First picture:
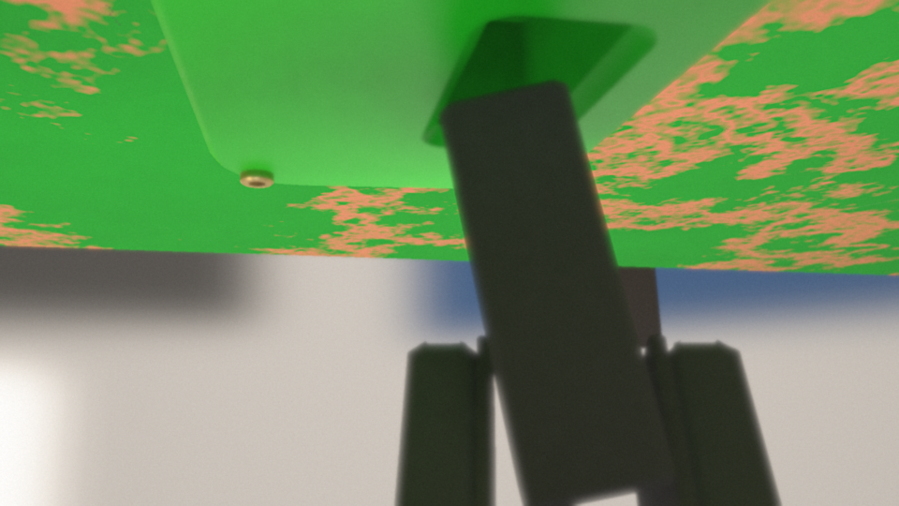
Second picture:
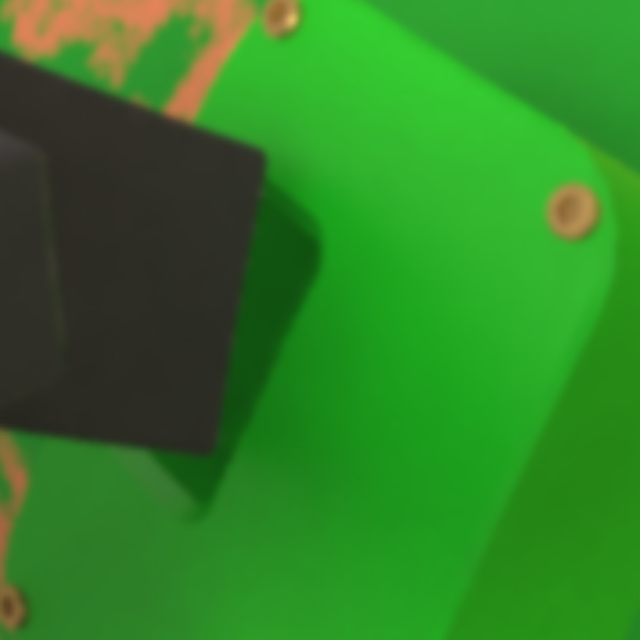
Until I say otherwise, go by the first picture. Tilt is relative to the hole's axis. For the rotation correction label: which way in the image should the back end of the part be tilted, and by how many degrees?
Left, 9.5°
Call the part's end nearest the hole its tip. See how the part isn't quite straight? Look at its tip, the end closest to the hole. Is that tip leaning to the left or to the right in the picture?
Left
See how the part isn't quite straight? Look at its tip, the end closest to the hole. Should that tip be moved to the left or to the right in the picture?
Right
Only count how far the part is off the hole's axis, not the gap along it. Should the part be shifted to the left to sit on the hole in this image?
No
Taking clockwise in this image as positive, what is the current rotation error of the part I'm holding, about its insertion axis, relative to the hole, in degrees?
-16.1°
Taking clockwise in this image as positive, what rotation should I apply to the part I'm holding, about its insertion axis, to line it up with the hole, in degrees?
+16.1°
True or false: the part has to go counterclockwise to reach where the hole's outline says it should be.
False.
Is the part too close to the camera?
No.
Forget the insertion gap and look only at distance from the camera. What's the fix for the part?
Move it toward the camera.
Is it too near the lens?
No
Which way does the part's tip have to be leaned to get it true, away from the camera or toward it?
Toward
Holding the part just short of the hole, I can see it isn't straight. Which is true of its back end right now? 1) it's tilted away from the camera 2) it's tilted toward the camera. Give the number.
2
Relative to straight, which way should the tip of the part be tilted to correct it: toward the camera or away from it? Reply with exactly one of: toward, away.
toward
